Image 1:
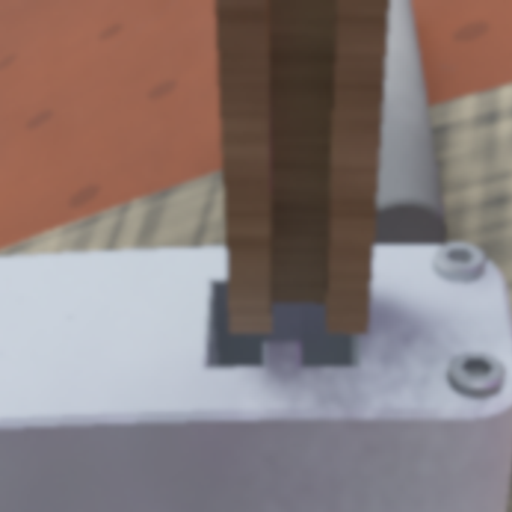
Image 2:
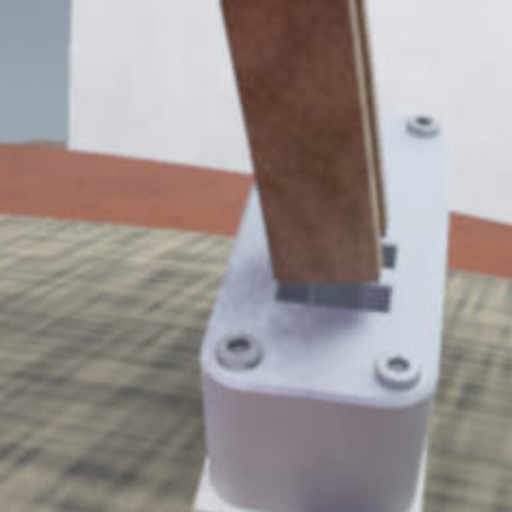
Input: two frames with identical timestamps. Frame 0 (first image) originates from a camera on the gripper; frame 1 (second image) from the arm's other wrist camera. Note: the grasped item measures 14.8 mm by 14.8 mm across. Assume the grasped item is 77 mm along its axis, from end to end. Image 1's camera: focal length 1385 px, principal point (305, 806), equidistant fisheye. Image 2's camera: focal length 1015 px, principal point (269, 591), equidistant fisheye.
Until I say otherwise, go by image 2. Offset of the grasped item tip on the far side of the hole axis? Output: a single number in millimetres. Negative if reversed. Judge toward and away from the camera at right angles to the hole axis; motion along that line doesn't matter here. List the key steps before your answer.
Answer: Image 2: tip at (334, 254), hole at (337, 270)
Image 1: tip at (299, 290), hole at (282, 319)
Let g be the gap along the axis, d the offset away from image 2's camera, and s the offset to the right in image 2
s ≈ -0.7 mm
In image 2 it looks 2.3 mm out along the axis: 0.78 g + 0.62 d = 2.3
In image 1 it looks 1.9 mm across the axis (right is positive): -1.0 d - 0.06 s = 1.9
Solving: g = 4.4 mm, d = -1.9 mm
Answer: -1.9
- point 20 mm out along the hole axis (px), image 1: (278, 169)
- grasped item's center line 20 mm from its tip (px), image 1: (300, 151)
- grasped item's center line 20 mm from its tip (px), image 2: (317, 136)
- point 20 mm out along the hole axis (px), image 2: (344, 157)
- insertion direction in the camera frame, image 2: [0.00, 0.55, 0.84]
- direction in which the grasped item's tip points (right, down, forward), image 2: [0.15, 0.55, 0.82]
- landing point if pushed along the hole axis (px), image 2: (332, 277)
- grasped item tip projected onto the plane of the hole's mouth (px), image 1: (299, 322)
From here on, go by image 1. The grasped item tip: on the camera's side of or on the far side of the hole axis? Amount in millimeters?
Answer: 0.5 mm to the camera's side
